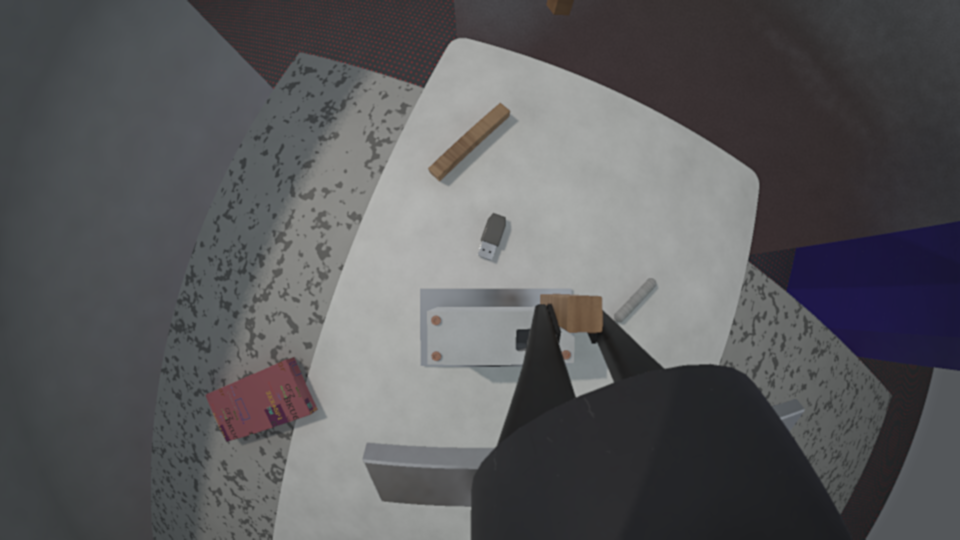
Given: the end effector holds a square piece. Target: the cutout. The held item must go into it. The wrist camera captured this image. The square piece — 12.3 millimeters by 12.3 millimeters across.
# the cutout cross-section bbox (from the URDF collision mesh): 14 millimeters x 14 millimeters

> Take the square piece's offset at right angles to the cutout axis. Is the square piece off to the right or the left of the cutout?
It's off to the right.

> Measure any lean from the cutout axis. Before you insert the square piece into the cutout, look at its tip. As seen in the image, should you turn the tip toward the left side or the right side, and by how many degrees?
The left side, 4 degrees

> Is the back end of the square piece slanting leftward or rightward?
It slants leftward.

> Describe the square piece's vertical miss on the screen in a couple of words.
Too far up
